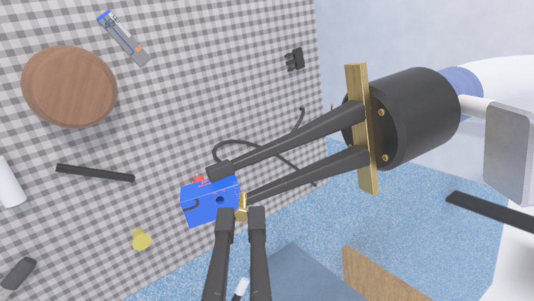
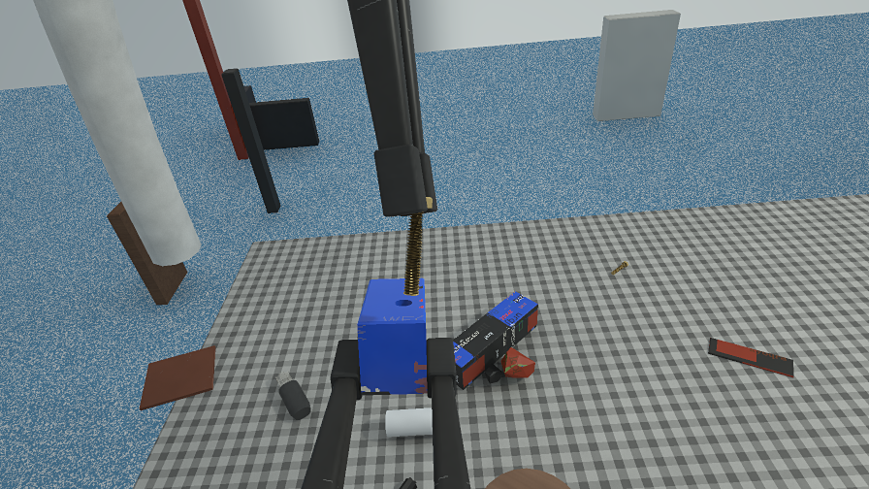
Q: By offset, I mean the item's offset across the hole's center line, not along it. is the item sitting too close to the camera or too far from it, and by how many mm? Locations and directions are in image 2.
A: too close to the camera, 12.9 mm

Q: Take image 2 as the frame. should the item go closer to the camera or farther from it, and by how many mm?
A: farther from the camera, 12.9 mm

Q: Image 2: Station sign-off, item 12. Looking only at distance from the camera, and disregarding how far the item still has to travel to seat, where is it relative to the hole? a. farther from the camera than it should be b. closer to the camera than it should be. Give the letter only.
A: b

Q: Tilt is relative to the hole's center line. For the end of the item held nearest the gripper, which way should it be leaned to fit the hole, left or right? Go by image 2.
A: left

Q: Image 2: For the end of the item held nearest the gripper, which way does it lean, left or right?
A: right

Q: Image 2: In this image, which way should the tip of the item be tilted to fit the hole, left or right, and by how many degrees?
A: Right, 6 degrees

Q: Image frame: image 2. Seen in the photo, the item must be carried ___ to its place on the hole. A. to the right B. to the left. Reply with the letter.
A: B

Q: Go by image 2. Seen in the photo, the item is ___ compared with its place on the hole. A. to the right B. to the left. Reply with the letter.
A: A

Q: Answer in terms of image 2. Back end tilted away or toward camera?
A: away

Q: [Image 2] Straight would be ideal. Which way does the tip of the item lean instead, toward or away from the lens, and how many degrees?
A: Toward the lens, 11°
